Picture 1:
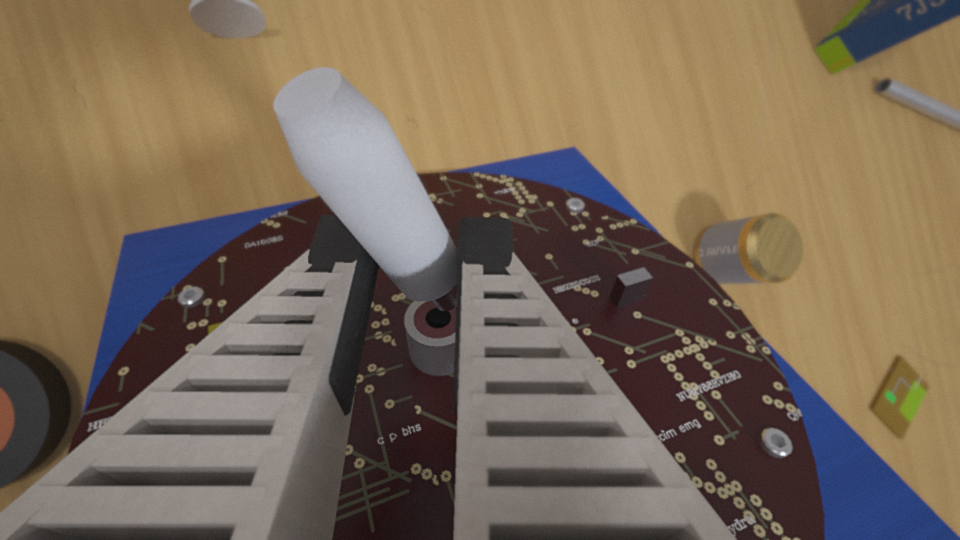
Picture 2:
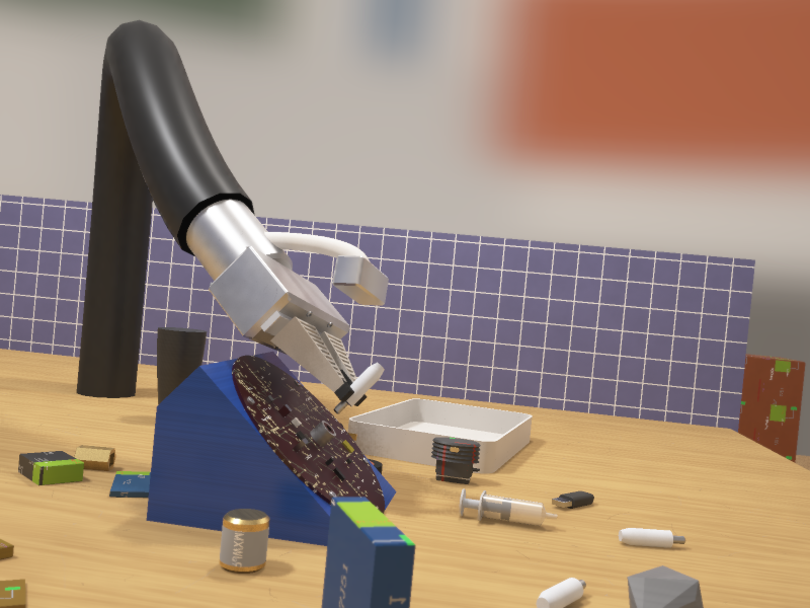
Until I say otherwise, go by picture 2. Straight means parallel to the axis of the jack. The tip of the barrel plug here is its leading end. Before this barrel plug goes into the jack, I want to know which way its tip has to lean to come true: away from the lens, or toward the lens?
Away from the lens

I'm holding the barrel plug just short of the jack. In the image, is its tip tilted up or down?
Down

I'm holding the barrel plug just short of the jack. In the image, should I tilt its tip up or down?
Up

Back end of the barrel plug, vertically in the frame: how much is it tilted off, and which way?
3°, up

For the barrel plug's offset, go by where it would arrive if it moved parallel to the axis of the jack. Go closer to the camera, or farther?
Farther.

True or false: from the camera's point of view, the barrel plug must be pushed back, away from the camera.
True

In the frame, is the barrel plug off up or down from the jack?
up
